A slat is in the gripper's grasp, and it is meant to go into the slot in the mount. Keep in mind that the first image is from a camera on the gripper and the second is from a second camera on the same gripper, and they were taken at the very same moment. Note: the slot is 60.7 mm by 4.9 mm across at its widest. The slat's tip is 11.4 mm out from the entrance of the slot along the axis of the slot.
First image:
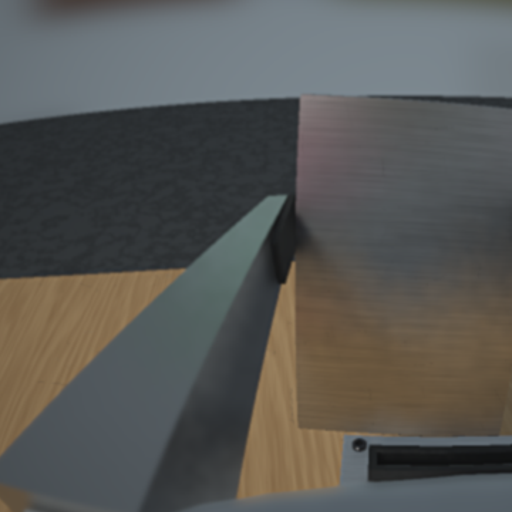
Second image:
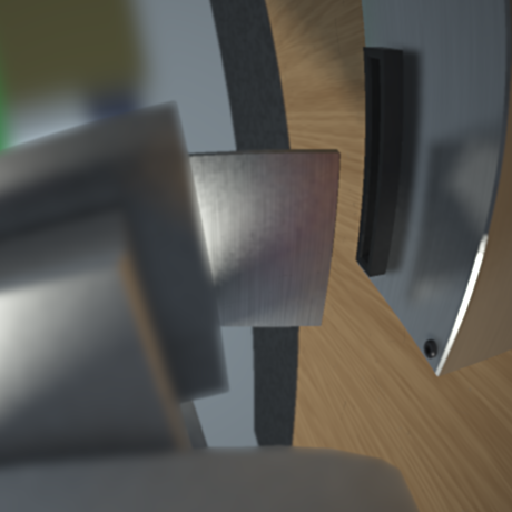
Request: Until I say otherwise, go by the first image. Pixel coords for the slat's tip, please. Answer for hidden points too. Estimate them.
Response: (399, 431)
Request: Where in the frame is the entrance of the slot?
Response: (475, 457)
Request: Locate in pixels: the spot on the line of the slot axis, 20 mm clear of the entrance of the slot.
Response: (484, 415)
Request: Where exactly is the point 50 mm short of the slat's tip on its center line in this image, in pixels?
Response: (412, 272)
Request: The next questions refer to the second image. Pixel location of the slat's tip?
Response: (331, 247)
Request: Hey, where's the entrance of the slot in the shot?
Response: (372, 168)
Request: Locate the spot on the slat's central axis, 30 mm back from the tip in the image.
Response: (234, 248)
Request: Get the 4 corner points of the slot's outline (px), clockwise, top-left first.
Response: (368, 57), (378, 59), (366, 265), (359, 257)
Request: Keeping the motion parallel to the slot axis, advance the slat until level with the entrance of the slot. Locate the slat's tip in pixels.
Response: (364, 241)
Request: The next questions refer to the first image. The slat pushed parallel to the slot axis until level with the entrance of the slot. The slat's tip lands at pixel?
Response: (397, 455)
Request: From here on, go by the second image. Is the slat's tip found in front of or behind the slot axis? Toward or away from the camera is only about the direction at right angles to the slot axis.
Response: behind
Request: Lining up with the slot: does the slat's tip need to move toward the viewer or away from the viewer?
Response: toward
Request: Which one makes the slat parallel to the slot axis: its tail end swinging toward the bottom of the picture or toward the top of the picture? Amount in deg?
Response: down, 7°
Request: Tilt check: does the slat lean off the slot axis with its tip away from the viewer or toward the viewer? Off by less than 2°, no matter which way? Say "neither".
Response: toward
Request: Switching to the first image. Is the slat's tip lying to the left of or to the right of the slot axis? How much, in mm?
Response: left, 23.8 mm
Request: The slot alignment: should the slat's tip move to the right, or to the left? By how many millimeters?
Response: right, 23.8 mm
